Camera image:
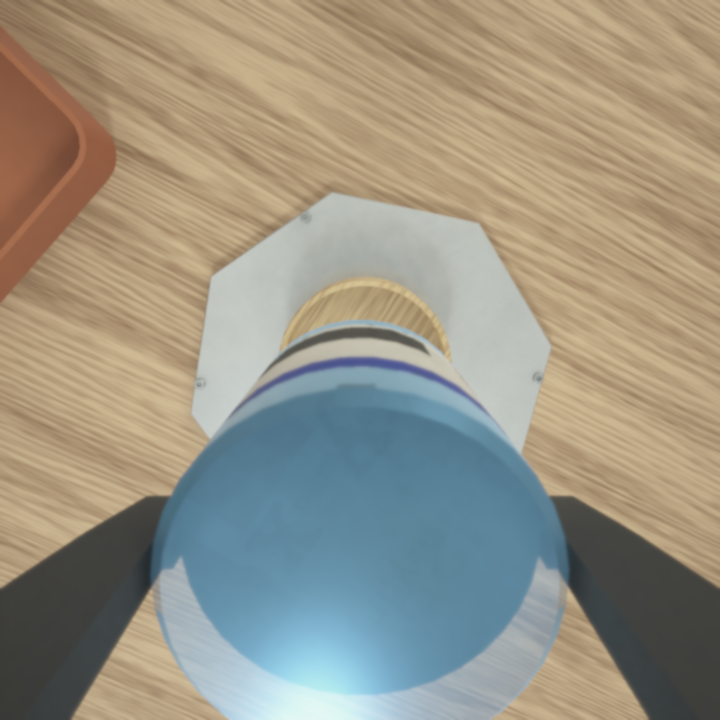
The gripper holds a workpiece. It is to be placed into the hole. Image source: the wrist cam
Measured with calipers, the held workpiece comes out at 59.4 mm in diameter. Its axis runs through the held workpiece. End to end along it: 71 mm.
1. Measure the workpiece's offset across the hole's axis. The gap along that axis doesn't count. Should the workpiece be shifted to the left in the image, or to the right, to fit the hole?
It should be shifted to the right.
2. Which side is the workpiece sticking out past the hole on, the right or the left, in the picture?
left
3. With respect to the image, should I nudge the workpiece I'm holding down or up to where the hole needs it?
down
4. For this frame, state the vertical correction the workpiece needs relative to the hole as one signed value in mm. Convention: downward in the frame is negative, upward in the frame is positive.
-1.7 mm
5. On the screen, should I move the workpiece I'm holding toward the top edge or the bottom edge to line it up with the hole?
bottom
